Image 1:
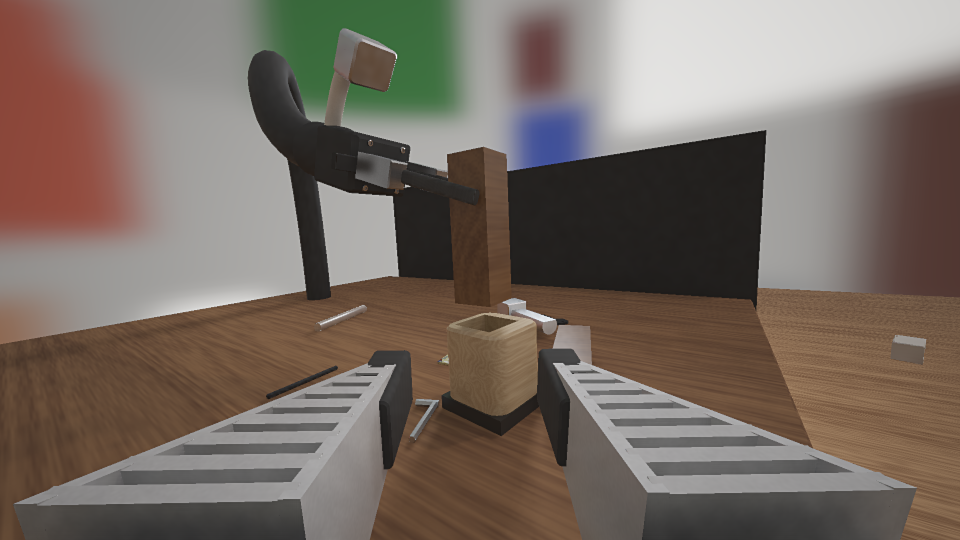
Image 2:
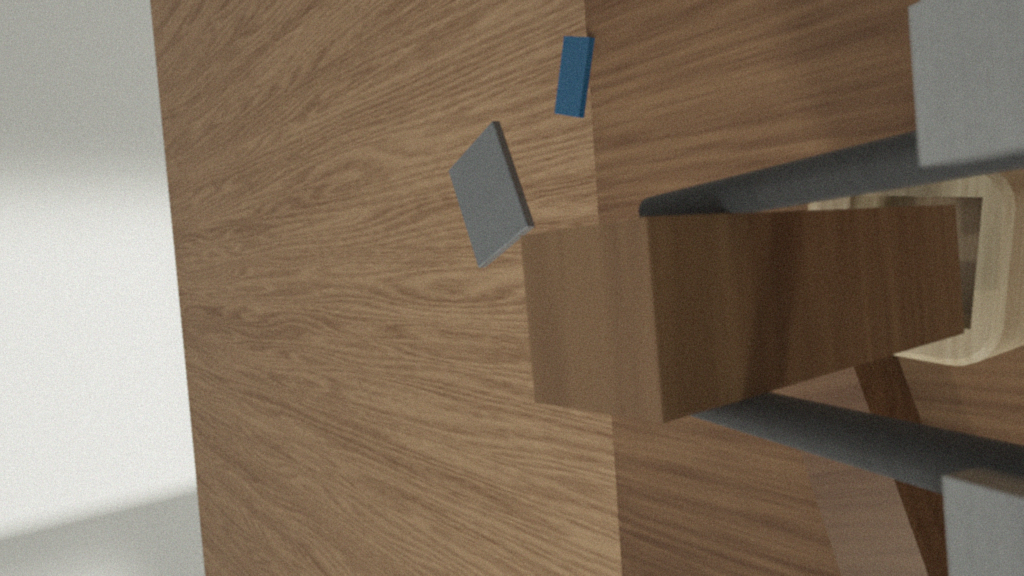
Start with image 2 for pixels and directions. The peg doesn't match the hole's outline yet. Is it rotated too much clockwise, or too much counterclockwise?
It's rotated too much counterclockwise.
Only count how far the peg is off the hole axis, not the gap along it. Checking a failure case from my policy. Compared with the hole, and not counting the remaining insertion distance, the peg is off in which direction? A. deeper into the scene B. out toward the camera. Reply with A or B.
B
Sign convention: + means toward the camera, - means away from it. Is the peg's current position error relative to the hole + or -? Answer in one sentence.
The error is +.
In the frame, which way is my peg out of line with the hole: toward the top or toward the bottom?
bottom
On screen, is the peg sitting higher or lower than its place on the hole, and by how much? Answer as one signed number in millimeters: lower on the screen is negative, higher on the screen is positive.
-3 mm
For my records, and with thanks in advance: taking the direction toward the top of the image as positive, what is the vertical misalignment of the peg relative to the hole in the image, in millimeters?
-3 mm
